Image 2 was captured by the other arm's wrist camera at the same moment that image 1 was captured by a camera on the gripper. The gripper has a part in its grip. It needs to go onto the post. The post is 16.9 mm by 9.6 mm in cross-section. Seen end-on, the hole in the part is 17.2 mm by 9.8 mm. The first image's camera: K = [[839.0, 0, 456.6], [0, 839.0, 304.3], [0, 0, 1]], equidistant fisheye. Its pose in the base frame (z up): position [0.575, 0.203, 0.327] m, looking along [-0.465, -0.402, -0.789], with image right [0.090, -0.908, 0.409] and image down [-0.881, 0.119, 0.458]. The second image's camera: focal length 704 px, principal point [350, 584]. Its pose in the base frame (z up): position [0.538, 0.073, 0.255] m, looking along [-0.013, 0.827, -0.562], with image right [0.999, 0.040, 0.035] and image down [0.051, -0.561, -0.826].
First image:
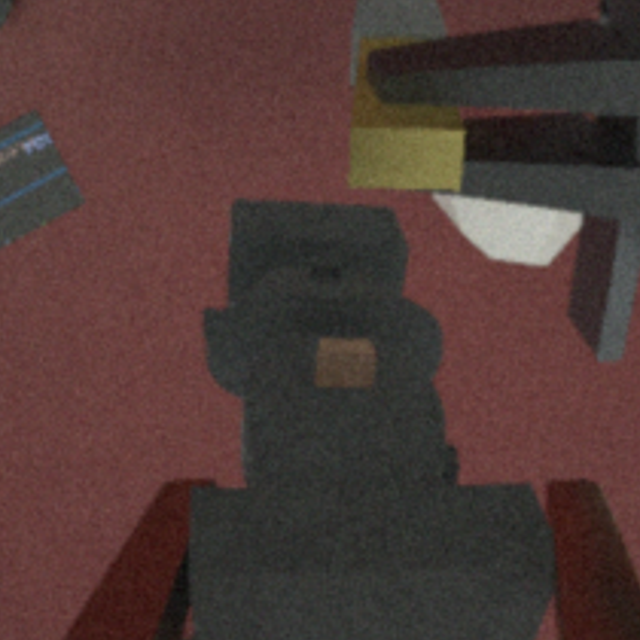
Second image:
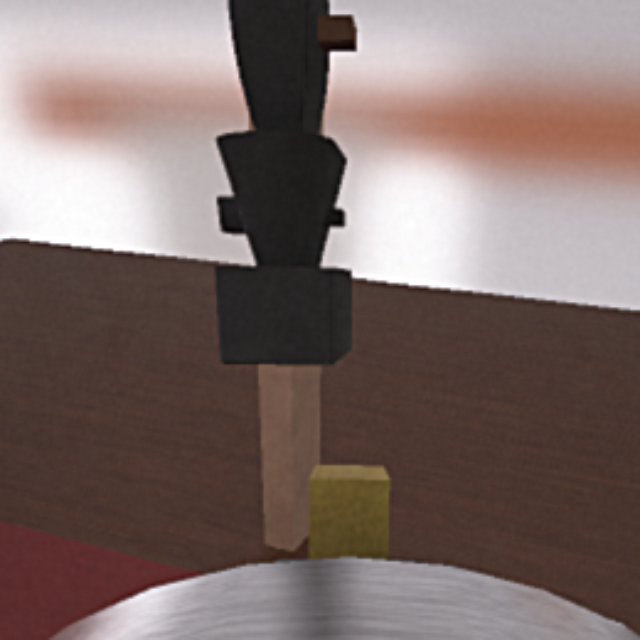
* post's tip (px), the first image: [406, 159]
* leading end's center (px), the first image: [309, 251]
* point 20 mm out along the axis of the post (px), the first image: [410, 213]
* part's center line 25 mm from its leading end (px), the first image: [325, 350]
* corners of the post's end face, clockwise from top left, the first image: [350, 127], [464, 131], [459, 189], [349, 187]
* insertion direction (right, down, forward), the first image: [-0.08, -0.51, 0.86]
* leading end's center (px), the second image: [291, 356]
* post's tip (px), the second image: [349, 471]
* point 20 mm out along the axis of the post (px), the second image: [350, 307]
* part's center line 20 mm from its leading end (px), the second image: [287, 198]
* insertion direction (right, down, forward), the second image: [-0.01, 0.97, 0.26]
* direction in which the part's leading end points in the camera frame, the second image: [-0.01, 0.92, 0.39]
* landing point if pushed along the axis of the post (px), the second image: [293, 462]
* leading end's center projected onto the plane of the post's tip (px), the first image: [316, 207]
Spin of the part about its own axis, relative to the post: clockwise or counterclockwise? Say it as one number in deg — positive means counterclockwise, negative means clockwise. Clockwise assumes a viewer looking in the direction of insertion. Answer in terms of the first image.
-6
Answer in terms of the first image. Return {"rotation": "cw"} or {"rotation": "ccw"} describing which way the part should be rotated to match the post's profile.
{"rotation": "ccw"}
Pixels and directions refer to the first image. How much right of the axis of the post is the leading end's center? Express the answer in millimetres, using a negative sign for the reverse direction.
-13
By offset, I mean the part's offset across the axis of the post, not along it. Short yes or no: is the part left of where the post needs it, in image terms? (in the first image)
Yes
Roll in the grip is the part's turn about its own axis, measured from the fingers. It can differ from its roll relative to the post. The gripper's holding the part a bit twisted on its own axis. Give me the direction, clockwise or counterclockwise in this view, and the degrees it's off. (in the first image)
Clockwise, 11°
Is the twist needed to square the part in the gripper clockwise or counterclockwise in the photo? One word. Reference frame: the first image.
counterclockwise
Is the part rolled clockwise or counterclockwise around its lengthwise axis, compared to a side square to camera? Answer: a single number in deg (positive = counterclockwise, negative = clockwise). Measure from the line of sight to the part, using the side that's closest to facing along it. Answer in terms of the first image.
-13
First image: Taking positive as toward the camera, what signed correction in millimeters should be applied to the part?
+9 mm
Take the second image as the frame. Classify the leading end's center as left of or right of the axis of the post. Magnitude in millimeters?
left, 8 mm
